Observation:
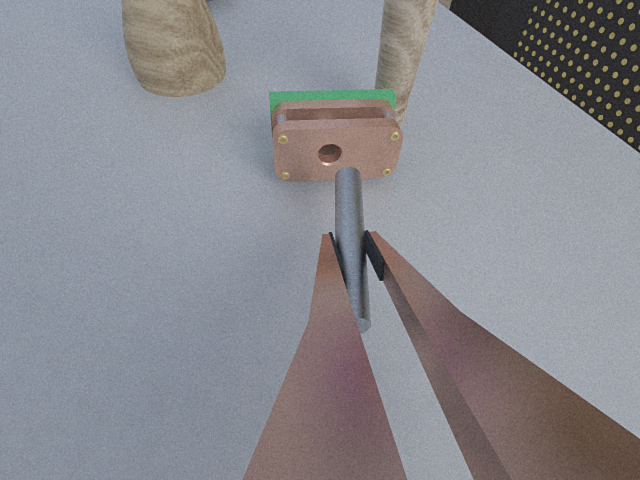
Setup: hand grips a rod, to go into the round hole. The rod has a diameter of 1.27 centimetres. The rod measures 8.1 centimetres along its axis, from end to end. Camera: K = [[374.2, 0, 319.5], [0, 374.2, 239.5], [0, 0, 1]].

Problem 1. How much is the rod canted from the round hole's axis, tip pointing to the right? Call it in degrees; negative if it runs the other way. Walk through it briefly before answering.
Tip at [347, 175]
50 mm back along its center line: [350, 258]
If it were straight, that would be at [365, 258]
The difference has a component of 14.9 px to the left
At about 2.5 px/mm, that's 14.9 / 2.5 = 6.0 mm
Its rear end leans asin(6.0 / 50) = 7° that way, so its tip points to the right
=> 7
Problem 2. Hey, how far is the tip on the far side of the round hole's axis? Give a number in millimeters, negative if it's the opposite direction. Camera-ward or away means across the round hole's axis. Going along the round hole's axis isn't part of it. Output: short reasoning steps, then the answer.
Tip at [347, 175], round hole at [329, 154]
Gap along the axis ≈ 27.3 mm
Pushed straight in, it lands at [340, 140]
Its miss has a component of 11.7 px nearer to the camera
Scale that way ≈ 1.49 px/mm
Offset = 11.7 / 1.49 = 7.9 mm
=> -7.9
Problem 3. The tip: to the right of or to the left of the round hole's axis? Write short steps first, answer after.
Tip at [347, 175], round hole at [329, 154]
Gap along the axis ≈ 27.3 mm
Pushed straight in, it lands at [340, 140]
Its miss has a component of 13.3 px to the right
Scale that way ≈ 1.86 px/mm
Offset = 13.3 / 1.86 = 7.2 mm
=> Right
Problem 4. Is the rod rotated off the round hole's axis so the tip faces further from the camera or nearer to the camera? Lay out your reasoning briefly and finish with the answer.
Tip at [347, 175]
50 mm back along its center line: [350, 258]
If it were straight, that would be at [365, 258]
The difference has a component of 2.0 px nearer to the camera
At about 1.41 px/mm, that's 2.0 / 1.41 = 1.4 mm
Its rear end leans asin(1.4 / 50) = 2° that way, so its tip points further from the camera
=> Further
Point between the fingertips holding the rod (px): [348, 239]
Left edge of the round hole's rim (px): [318, 157]
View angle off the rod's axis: 41 degrees
